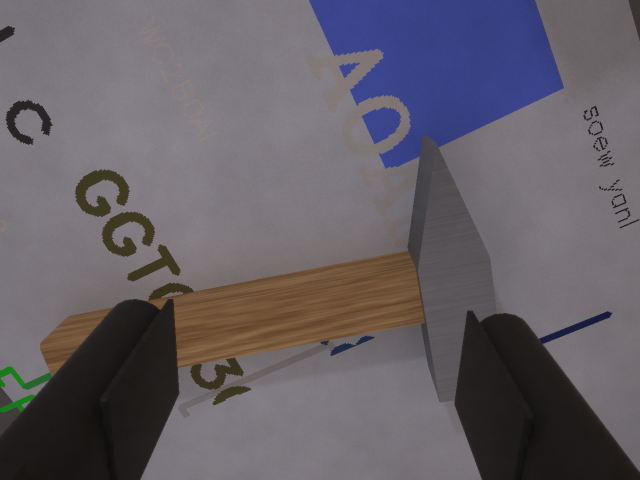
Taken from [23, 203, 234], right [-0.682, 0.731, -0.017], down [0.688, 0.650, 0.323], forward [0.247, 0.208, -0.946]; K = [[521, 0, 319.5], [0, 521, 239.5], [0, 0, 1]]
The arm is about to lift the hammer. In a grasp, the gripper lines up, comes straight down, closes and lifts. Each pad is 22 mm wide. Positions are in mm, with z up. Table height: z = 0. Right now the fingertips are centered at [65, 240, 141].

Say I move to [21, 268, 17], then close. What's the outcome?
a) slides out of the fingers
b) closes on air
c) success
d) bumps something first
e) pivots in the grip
e

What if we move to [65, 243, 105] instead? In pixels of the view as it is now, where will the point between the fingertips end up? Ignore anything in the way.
[330, 291]

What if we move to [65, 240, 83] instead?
[323, 253]

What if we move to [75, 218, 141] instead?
[207, 320]
